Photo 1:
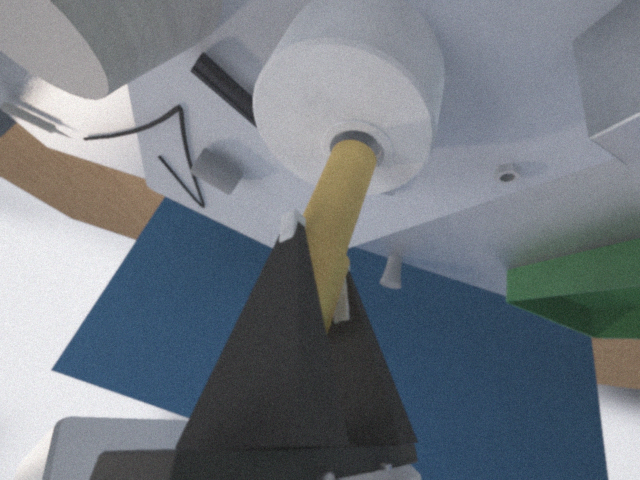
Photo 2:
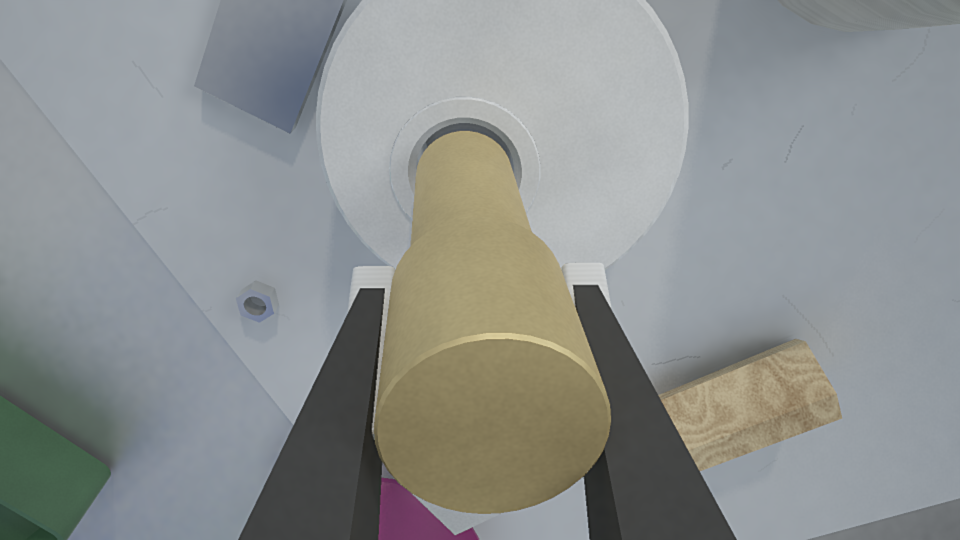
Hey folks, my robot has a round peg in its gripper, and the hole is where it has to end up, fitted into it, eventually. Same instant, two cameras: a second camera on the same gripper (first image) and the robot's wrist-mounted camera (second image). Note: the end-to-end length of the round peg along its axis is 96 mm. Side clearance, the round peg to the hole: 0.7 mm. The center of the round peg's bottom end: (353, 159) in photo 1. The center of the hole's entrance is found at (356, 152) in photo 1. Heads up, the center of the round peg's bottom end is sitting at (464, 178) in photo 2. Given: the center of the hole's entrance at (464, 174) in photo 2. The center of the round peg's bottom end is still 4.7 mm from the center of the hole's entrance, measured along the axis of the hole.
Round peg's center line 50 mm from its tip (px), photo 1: (324, 233)
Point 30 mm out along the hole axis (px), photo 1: (342, 195)
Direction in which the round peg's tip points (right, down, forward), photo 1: [0.33, -0.83, 0.44]
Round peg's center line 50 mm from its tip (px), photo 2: (474, 268)
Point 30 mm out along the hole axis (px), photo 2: (460, 219)
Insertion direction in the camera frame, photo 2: [0.01, -0.48, 0.87]
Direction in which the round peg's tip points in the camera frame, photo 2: [-0.06, -0.48, 0.88]
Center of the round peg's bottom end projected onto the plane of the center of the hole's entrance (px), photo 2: (464, 172)
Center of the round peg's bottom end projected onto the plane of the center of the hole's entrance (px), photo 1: (355, 152)
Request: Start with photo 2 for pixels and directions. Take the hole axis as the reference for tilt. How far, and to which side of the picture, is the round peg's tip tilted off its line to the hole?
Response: 4° to the left
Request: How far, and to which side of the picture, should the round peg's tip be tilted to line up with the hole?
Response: 4° to the right
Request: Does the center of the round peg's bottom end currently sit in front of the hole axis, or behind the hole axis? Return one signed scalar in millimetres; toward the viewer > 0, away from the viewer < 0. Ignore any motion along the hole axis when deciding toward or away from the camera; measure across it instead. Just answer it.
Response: 0
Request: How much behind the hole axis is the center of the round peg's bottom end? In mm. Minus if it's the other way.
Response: 0
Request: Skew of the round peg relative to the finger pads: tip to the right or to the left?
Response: Left
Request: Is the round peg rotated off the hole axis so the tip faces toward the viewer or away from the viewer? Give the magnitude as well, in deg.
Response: Away, 1°
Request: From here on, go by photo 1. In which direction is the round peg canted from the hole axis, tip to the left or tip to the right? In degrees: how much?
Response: Right, 3°
